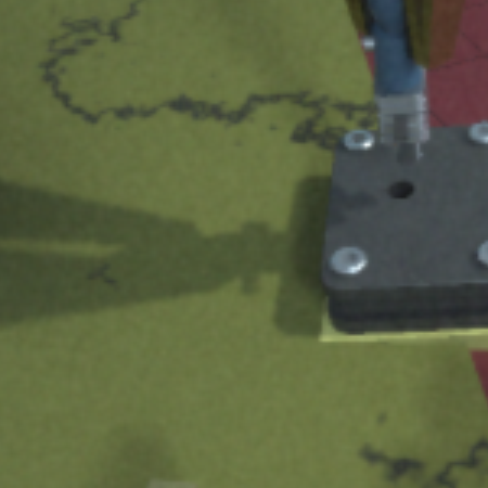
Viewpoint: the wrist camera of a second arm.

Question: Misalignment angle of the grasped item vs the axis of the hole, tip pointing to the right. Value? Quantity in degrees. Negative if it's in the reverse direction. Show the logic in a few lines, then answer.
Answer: Tip at (408, 156)
30 mm back along its center line: (394, 30)
If it were straight, that would be at (394, 19)
The difference has a component of 2.0 px to the left
At about 5.87 px/mm, that's 2.0 / 5.87 = 0.3 mm
Its back end leans asin(0.3 / 30) = 1° that way, so its tip points to the right
=> 1

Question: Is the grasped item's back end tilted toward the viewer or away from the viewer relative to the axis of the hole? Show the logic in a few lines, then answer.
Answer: If it were straight, the grasped item would be seen about 52° from end-on
It's seen about 45° from end-on
Its back end leans 52 - 45 = 7° toward the viewer, so its tip points away from the viewer
=> Toward
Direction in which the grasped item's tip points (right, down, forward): [0.07, 0.71, 0.70]
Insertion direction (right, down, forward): [0.07, 0.78, 0.62]
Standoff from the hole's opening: 10.6 mm
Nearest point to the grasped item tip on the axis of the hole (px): (395, 147)
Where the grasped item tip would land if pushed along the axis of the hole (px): (412, 198)
